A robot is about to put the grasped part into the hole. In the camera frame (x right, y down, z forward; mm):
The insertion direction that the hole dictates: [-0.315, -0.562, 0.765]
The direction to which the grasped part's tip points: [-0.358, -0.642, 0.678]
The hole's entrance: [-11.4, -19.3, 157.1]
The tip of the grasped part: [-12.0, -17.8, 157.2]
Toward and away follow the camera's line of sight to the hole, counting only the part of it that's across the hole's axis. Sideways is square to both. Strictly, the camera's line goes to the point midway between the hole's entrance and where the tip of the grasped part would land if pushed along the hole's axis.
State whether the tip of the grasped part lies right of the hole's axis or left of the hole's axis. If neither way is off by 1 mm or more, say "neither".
left
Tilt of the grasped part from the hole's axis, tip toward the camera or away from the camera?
toward
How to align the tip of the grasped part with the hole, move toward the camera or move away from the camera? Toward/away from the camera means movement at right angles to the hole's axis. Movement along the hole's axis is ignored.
toward
